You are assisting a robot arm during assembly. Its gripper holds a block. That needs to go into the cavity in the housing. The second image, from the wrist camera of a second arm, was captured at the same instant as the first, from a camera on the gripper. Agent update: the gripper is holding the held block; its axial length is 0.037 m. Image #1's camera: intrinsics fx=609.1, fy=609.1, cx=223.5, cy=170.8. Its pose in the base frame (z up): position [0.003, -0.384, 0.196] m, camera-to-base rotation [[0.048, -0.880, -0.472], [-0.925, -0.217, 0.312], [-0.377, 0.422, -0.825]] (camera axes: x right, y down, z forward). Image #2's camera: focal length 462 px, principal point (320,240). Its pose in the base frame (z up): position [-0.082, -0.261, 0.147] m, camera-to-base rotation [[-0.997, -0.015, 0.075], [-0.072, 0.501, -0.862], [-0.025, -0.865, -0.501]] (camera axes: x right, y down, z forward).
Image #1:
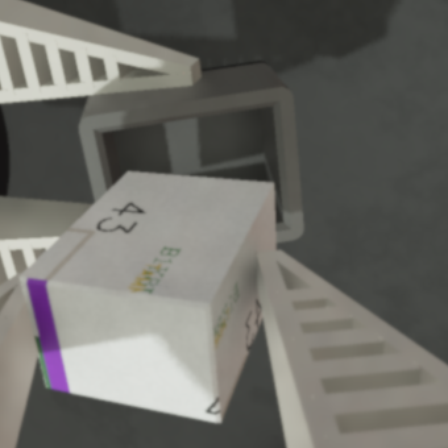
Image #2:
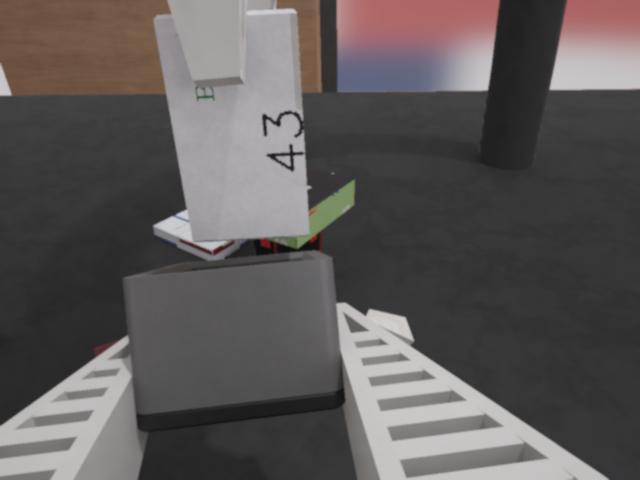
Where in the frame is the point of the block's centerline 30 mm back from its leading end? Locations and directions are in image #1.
(138,321)
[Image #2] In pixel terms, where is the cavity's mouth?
(239,261)
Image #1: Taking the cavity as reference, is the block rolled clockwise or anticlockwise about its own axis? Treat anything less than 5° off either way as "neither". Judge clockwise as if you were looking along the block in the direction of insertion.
neither
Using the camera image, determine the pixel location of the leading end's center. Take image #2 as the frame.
(257,211)
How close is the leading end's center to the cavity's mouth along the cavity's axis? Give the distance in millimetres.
10.1 mm
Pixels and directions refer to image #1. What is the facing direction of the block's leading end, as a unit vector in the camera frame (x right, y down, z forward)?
[0.30, -0.42, 0.86]
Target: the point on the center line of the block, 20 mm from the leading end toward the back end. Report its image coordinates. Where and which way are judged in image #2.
(246,112)
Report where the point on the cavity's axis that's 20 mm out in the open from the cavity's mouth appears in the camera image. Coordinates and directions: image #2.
(230,165)
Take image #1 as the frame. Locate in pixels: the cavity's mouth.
(197,182)
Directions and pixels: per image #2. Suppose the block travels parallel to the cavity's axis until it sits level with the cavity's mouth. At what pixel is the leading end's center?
(261,259)
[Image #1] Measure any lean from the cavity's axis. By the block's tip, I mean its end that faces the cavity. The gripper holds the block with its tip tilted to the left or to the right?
The tip is tilted to the right.
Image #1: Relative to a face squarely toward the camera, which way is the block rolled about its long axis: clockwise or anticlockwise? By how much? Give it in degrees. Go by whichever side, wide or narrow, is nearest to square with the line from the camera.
Anticlockwise, 33°
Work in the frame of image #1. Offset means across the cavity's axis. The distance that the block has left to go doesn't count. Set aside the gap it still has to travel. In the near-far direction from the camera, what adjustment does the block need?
Move it nearer the camera.
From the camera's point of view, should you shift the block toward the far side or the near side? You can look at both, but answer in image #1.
The near side
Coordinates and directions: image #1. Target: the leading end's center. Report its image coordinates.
(203,224)
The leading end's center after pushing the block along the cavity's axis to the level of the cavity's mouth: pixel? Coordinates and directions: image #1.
(199,202)
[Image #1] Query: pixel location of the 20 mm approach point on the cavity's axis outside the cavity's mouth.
(206,227)
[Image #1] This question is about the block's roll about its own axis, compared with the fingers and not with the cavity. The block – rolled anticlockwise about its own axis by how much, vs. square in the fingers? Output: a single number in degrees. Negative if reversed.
0
